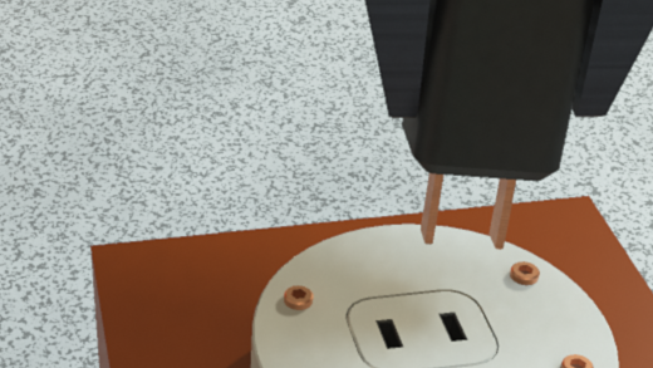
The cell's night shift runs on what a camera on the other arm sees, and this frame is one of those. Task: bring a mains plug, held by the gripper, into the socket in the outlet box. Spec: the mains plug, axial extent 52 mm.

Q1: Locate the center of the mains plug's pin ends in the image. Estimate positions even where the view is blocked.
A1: [461, 240]
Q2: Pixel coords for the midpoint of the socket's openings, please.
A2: [421, 330]
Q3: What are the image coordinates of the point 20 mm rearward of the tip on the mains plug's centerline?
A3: [479, 135]
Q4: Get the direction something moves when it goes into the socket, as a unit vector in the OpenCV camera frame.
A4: [0.00, 0.73, 0.68]
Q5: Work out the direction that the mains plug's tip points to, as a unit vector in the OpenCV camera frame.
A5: [-0.06, 0.89, 0.46]
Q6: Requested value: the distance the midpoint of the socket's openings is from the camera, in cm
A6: 24.3 cm
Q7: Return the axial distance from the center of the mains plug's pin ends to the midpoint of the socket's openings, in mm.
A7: 21.2
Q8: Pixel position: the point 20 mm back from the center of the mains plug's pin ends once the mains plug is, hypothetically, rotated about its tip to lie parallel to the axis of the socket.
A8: [478, 149]
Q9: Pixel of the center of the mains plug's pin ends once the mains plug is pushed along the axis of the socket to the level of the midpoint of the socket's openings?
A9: [444, 326]
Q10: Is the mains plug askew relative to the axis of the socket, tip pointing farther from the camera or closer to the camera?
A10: Closer
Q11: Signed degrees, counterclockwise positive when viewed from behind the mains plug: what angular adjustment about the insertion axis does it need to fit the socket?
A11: +11.9
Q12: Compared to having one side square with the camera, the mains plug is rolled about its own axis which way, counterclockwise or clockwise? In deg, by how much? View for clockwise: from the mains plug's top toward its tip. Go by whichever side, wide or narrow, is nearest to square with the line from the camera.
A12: 12.3° counterclockwise
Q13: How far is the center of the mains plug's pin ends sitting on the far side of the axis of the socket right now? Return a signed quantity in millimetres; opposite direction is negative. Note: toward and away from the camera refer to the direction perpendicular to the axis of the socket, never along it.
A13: 2.2
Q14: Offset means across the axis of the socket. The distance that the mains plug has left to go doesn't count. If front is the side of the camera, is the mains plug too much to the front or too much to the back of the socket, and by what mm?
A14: Too much to the back, 2.2 mm.
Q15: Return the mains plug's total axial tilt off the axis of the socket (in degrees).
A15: 15.8
